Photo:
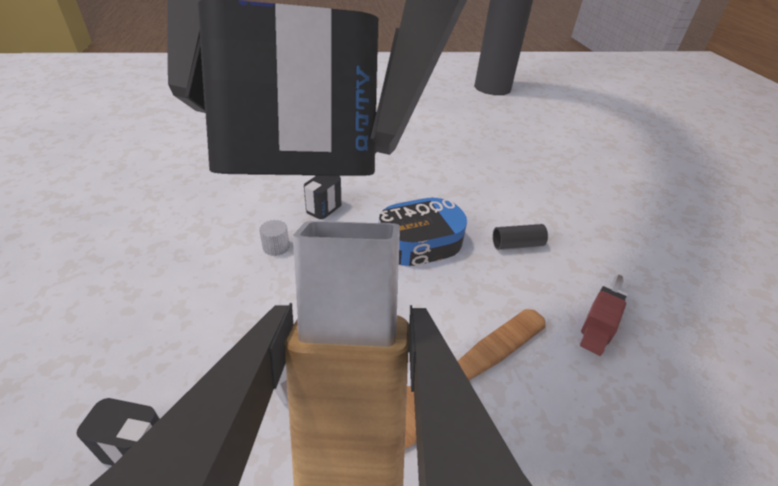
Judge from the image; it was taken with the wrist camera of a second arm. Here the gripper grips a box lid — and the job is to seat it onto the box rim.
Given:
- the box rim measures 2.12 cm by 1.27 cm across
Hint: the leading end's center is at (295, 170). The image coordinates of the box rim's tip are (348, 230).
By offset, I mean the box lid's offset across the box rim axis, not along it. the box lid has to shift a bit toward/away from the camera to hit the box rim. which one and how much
away, 11.0 mm
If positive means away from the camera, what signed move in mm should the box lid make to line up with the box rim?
+11.0 mm
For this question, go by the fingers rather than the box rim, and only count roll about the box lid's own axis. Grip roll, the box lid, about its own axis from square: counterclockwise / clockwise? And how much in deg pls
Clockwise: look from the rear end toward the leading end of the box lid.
15° counterclockwise
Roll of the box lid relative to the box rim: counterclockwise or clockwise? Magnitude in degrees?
14° counterclockwise
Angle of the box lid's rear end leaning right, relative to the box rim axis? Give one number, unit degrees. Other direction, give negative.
+1
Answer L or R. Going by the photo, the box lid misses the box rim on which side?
L
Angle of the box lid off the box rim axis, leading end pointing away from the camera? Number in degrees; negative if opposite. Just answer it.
-4
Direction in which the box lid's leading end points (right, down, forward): [-0.03, 0.97, 0.25]
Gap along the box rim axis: 14.3 mm
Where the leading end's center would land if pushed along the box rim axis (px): (299, 248)
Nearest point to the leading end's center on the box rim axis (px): (347, 161)
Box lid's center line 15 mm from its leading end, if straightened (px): (291, 78)
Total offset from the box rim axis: 14.7 mm
